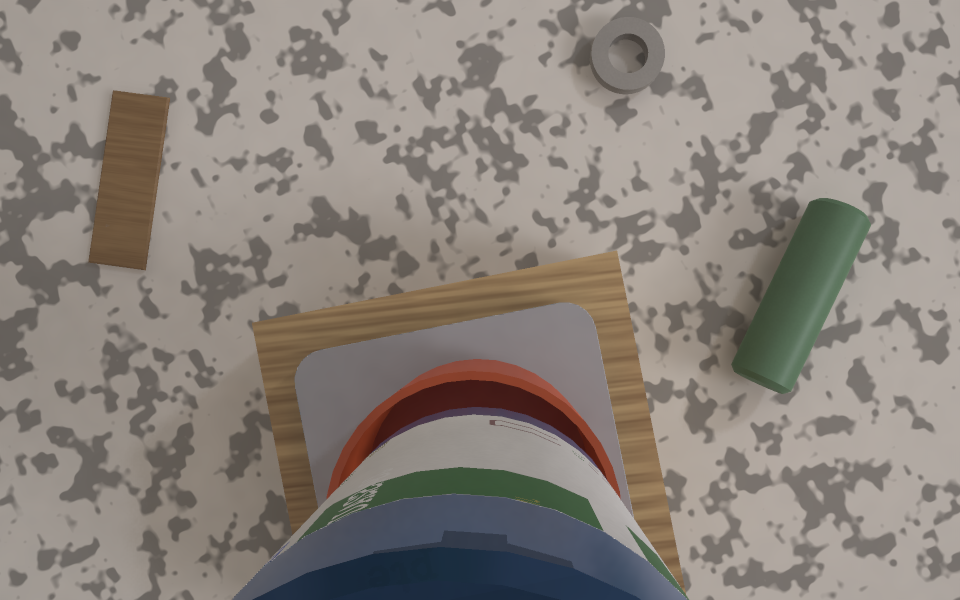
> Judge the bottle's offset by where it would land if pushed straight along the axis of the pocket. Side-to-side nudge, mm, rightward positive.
-2 mm
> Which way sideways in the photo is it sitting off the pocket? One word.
right
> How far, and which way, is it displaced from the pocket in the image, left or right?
2 mm right
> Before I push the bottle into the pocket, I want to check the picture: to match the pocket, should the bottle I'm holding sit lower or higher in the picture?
higher
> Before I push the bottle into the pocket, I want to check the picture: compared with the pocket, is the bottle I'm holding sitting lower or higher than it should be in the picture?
lower
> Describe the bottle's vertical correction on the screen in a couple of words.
Move it up
